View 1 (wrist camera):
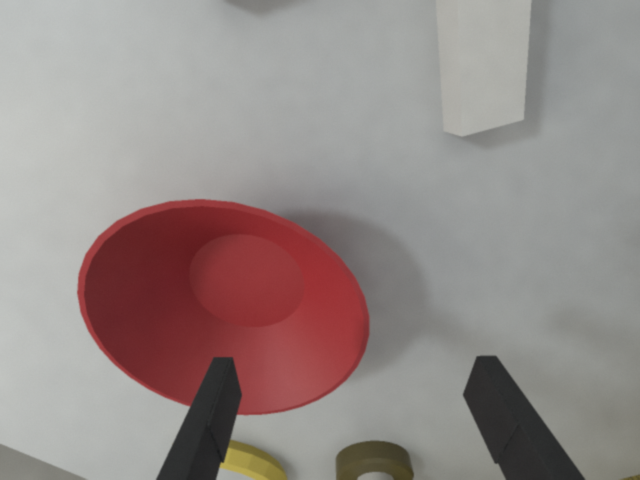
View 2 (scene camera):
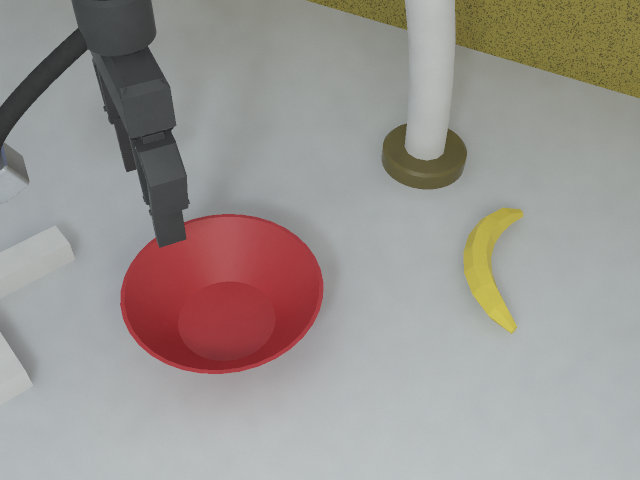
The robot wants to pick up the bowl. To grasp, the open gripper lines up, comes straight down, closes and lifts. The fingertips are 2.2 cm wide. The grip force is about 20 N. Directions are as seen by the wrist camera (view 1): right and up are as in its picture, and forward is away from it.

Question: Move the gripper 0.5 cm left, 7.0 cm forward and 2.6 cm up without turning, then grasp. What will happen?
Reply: It swings in the fingers, since they grip too far from its center of mass.

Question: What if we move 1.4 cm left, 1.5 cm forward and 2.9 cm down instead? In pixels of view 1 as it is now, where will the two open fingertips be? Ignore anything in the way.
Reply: (215, 426) and (416, 426)

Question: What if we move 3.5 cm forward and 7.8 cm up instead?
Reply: (258, 189) and (430, 186)

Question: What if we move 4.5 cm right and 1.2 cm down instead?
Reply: (357, 407) and (589, 406)

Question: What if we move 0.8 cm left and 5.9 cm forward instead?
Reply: (254, 327) and (401, 326)

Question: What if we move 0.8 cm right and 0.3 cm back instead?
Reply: (257, 381) and (496, 380)

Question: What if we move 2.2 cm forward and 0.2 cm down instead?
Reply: (252, 356) and (442, 355)

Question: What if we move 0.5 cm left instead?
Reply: (225, 376) and (456, 376)

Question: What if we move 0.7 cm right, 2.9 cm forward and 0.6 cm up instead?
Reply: (269, 333) and (450, 332)
